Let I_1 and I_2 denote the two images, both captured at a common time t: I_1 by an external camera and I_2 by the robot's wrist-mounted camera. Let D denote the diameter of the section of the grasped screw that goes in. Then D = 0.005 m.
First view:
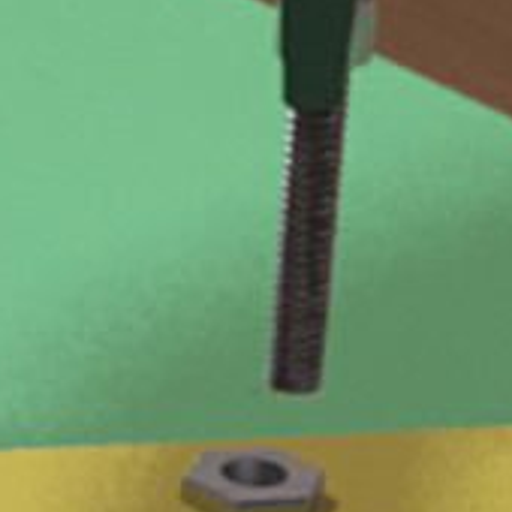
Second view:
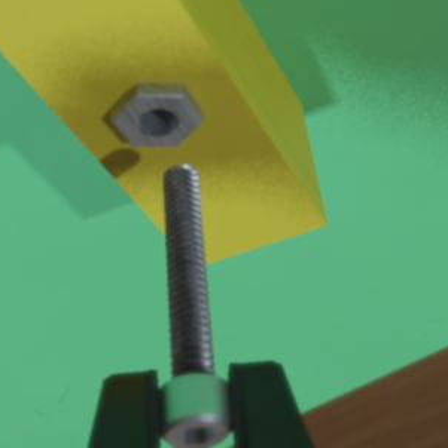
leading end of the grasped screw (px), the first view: (293, 387)
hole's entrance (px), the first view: (254, 472)
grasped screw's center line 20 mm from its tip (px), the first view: (313, 154)
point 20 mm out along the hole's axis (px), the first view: (274, 246)
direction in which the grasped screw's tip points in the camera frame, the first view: [-0.06, 0.84, 0.54]
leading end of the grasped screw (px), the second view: (180, 174)
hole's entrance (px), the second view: (157, 123)
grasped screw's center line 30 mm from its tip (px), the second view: (195, 410)
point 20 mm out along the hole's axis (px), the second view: (164, 255)
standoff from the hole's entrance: 7 mm
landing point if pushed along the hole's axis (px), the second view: (177, 132)
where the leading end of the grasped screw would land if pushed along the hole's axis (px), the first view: (285, 463)
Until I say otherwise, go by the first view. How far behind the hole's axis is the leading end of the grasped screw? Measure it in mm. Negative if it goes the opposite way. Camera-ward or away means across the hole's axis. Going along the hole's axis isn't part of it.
2
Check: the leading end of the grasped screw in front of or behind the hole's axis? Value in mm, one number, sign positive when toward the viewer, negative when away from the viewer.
-2
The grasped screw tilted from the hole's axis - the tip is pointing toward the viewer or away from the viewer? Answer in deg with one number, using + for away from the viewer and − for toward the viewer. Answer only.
0
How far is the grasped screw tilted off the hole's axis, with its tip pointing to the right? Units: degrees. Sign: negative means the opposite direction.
0
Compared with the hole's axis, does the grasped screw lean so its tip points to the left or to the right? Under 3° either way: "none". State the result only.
none
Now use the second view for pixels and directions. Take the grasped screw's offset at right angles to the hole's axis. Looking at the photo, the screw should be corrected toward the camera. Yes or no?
Yes
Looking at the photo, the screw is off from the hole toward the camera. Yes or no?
No
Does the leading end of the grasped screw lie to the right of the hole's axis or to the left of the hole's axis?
right
